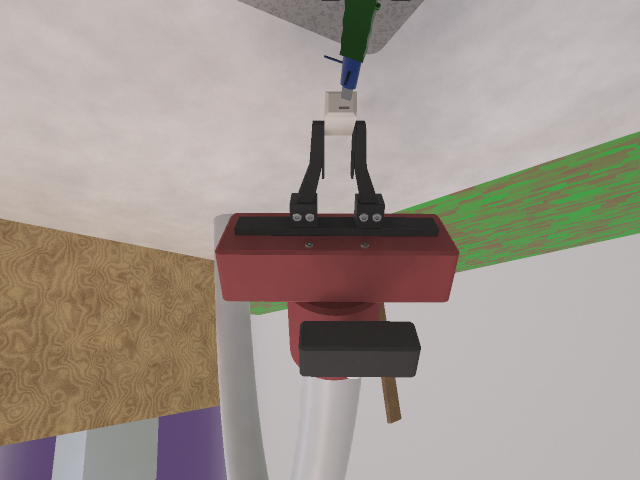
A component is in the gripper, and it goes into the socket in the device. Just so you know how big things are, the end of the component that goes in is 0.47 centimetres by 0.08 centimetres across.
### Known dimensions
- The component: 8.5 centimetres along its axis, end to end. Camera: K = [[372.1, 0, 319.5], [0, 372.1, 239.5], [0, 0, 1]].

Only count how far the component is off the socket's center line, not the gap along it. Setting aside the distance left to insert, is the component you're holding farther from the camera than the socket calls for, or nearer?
Nearer
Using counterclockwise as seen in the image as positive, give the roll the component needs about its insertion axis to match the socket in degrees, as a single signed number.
19
